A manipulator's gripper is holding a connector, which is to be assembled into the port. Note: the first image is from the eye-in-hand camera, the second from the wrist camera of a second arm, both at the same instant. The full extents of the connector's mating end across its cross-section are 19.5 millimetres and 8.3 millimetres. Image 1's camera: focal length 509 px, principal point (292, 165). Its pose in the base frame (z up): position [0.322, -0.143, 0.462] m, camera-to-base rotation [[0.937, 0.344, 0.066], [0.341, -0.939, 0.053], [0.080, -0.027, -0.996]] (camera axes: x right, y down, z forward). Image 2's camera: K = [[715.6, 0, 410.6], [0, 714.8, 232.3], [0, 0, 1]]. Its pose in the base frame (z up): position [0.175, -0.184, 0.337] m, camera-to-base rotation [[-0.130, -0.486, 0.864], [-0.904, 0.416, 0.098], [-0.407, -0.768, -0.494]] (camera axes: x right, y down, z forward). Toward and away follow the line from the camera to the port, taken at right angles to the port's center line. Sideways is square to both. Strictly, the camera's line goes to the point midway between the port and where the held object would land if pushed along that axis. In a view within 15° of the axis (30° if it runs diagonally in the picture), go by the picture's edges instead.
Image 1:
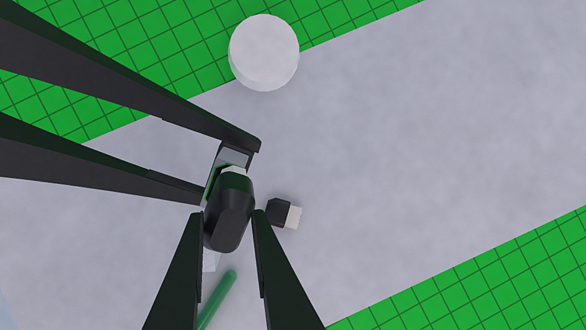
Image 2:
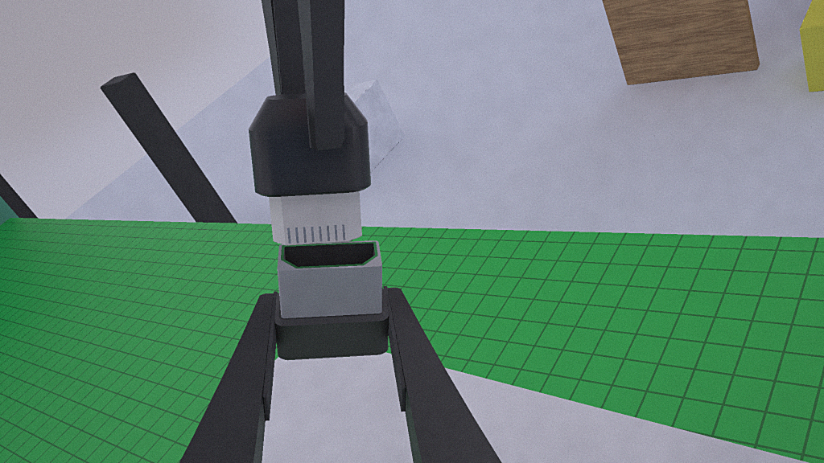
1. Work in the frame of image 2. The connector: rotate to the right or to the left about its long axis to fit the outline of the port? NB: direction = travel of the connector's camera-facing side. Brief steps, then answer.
Across its tip, its midline runs from (273, 240) to (362, 235)
Matched to the port, that would run from (273, 241) to (362, 235)
So it's rolled about 2° to the left
=> right

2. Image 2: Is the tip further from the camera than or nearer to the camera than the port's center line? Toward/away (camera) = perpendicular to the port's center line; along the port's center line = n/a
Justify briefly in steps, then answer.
Image 2: tip at (318, 238), port at (329, 255)
Image 1: tip at (226, 187), port at (221, 187)
Let g be the gap along the axis, d the offset away from image 2's camera, and s the offset to the right in image 2
s ≈ -2.4 mm
In image 2 it looks 3.8 mm out along the axis: 0.86 g + 0.51 d = 3.8
In image 1 it looks 1.8 mm across the axis (right is positive): 0.99 d + 0.11 s = 1.8
Solving: g = 3.2 mm, d = 2.1 mm
=> further

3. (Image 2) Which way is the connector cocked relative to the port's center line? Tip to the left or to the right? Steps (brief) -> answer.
Tip at (318, 238)
10 mm back along its center line: (314, 194)
If it were straight, that would be at (316, 197)
The difference has a component of 1.5 px to the left
At about 4.66 px/mm, that's 1.5 / 4.66 = 0.3 mm
Its tail end leans asin(0.3 / 10) = 2° that way, so its tip points to the right
=> right

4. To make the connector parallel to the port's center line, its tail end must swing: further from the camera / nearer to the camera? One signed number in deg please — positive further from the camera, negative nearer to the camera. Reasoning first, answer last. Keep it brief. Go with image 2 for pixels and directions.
If it were straight, the connector would be seen about 60° from end-on
It's seen about 73° from end-on
Its tail end leans 73 - 60 = 13° further from the camera, so its tip points nearer to the camera
=> -13

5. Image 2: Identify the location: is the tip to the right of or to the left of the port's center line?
left

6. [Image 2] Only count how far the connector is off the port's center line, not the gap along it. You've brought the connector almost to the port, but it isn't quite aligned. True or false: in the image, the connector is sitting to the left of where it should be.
True
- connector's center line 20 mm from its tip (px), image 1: (227, 213)
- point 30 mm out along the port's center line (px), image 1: (203, 225)
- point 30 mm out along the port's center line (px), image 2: (324, 127)
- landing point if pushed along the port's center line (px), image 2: (318, 250)
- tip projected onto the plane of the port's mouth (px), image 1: (228, 184)
